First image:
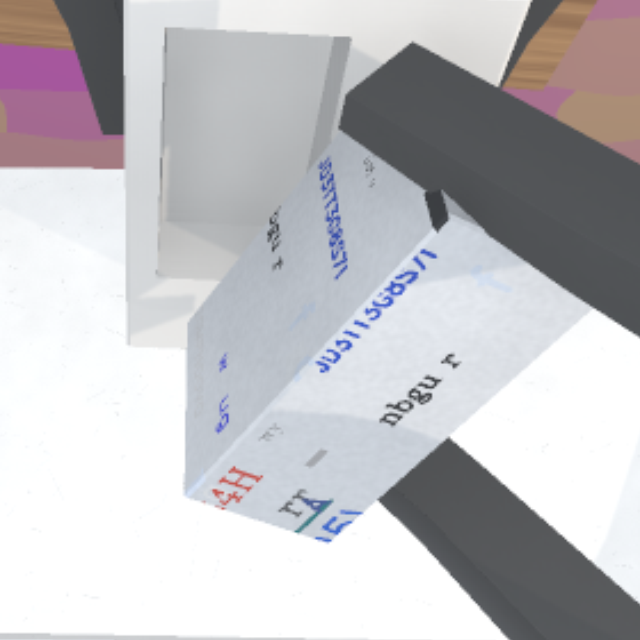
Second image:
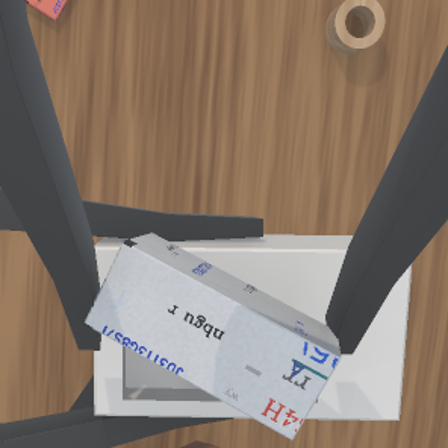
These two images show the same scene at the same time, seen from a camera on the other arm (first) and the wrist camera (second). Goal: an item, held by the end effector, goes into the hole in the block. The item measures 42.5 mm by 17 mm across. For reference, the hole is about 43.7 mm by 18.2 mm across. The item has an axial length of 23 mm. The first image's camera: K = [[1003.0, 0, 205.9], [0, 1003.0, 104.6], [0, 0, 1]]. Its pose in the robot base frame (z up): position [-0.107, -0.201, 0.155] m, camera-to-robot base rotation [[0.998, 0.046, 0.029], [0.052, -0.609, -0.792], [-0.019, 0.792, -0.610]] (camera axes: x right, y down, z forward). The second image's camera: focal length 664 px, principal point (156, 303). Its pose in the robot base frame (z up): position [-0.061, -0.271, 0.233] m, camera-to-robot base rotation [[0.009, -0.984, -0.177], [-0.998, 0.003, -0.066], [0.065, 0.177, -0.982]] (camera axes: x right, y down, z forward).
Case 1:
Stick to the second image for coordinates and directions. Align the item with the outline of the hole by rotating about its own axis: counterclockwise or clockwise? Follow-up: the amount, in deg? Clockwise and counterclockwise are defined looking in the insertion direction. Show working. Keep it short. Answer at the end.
Across its leading end, its midline runs from (135, 268) to (315, 366)
Matched to the hole, that would run from (125, 311) to (329, 322)
So it's rolled about 26° clockwise
Answer: 26 degrees counterclockwise
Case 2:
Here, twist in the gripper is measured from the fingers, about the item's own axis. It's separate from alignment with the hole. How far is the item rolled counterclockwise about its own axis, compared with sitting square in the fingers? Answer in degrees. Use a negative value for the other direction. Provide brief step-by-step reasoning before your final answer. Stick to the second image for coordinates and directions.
Across its leading end, its midline runs from (135, 268) to (315, 366)
Square in the fingers, that would run from (125, 311) to (329, 321)
So it's rolled about 26° clockwise
Answer: -26
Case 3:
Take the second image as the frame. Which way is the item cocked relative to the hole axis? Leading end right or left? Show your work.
Leading end at (223, 316)
20 mm back along its center line: (209, 337)
If it were straight, that would be at (231, 339)
The difference has a component of 22.1 px left
At about 5.6 px/mm, that's 22.1 / 5.6 = 3.9 mm
Its tail end leans asin(3.9 / 20) = 11° that way, so its leading end points right
Answer: right
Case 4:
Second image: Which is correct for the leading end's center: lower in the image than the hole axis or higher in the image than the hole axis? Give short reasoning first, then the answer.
Leading end at (223, 316), hole at (220, 362)
Gap along the axis ≈ 7.0 mm
Pushed straight in, it lands at (221, 309)
Its miss has a component of 52.4 px up in the image
Scale that way ≈ 4.44 px/mm
Offset = 52.4 / 4.44 = 11.8 mm
Answer: higher
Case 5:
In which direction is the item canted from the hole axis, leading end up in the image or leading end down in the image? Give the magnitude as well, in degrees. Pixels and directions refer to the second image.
1 degree down
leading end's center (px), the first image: (349, 229)
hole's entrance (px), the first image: (240, 174)
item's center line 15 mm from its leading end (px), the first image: (368, 335)
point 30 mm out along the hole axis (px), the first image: (240, 427)
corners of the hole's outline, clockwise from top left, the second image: (122, 320), (322, 323), (317, 403), (122, 399)
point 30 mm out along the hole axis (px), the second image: (232, 408)
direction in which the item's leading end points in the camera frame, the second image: [0.22, -0.17, 0.96]
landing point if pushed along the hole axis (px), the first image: (345, 178)
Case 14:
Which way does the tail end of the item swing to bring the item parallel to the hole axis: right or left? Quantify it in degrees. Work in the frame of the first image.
2 degrees left
